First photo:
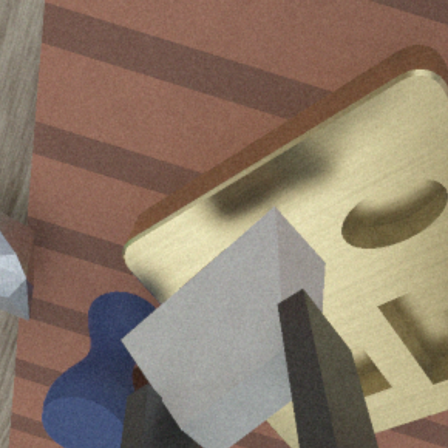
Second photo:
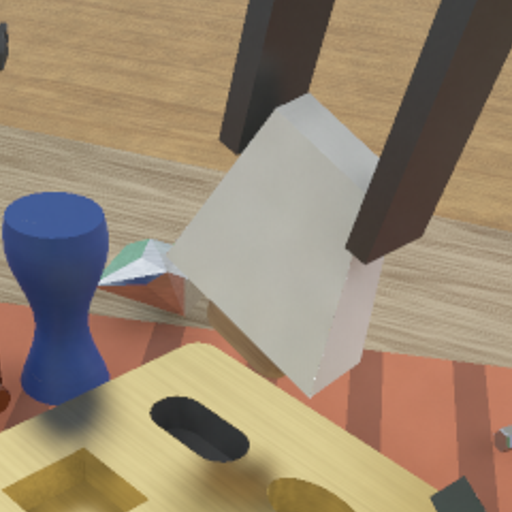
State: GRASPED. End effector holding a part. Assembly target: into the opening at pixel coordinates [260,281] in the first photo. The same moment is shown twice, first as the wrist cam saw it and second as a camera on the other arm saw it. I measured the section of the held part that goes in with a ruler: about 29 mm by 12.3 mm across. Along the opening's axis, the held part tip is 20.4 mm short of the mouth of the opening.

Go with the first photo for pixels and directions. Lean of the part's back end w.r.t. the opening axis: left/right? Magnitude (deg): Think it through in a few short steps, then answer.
Tip at [216, 283]
50 mm back along its center line: [243, 386]
If it were straight, that would be at [178, 417]
The difference has a component of 56.1 px right
At about 4.62 px/mm, that's 56.1 / 4.62 = 12.1 mm
Its back end leans asin(12.1 / 50) = 14° that way, so its tip points left
So: right, 14°
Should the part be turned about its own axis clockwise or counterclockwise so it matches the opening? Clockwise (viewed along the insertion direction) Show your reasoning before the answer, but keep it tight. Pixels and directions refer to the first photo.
Across its tip, its midline runs from [179, 314] to [254, 250]
Matched to the opening, that would run from [176, 312] to [257, 253]
So it's rolled about 5° counterclockwise
So: clockwise
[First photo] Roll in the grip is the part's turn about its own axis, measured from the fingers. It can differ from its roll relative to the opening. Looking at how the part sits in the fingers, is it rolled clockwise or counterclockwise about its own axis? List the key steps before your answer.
Across its tip, its midline runs from [179, 314] to [254, 250]
Square in the fingers, that would run from [176, 312] to [257, 253]
So it's rolled about 5° counterclockwise
So: counterclockwise
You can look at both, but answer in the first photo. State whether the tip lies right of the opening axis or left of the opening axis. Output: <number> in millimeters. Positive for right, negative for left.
-11.9
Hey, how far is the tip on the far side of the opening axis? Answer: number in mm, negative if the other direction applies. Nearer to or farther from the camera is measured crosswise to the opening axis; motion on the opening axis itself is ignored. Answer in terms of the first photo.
-11.2
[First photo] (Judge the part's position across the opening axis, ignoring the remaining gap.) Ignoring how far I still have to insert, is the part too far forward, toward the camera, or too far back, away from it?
It's too far forward.
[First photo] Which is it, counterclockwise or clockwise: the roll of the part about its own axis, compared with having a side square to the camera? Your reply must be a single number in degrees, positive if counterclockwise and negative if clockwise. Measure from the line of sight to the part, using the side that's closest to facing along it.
28
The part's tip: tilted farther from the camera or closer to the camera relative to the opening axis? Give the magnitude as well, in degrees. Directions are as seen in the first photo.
farther, 14°
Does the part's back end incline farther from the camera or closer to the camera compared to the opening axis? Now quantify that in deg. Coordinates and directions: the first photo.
closer, 14°
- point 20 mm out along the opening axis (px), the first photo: [251, 323]
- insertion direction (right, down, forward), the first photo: [0.21, -0.68, 0.71]
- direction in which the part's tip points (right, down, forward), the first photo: [-0.07, -0.54, 0.84]
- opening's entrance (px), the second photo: [199, 428]
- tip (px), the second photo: [249, 340]
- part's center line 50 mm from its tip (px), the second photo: [325, 174]
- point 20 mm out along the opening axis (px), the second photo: [203, 363]
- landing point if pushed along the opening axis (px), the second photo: [241, 405]
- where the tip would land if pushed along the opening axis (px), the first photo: [228, 241]
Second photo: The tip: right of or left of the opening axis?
right
